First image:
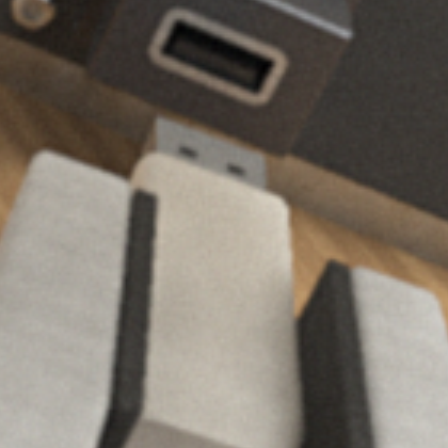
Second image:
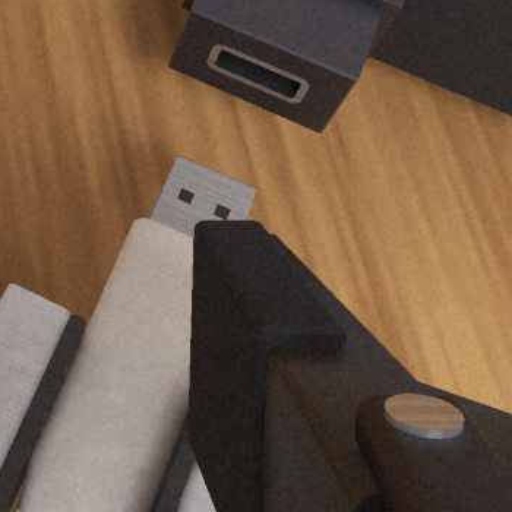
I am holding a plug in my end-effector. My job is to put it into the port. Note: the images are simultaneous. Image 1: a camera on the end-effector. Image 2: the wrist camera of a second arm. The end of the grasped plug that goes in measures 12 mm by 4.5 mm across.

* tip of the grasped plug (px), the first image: (203, 153)
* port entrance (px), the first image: (217, 57)
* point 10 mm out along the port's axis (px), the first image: (217, 95)
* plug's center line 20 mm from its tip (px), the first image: (201, 252)
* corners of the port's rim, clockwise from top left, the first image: (176, 16), (277, 60), (258, 96), (158, 53)
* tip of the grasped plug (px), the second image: (214, 177)
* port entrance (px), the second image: (257, 73)
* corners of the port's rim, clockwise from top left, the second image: (221, 48), (302, 83), (292, 99), (213, 64)
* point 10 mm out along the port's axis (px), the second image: (234, 127)
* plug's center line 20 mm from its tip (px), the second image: (164, 298)
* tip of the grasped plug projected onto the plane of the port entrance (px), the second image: (251, 86)
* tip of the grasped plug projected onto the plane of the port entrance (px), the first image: (205, 86)
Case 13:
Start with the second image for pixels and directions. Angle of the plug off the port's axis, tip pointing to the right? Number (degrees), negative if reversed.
0
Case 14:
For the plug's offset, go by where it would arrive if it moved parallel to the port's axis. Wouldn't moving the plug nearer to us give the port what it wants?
Yes
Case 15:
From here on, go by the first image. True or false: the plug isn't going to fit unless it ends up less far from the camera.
True
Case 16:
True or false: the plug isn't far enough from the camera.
False
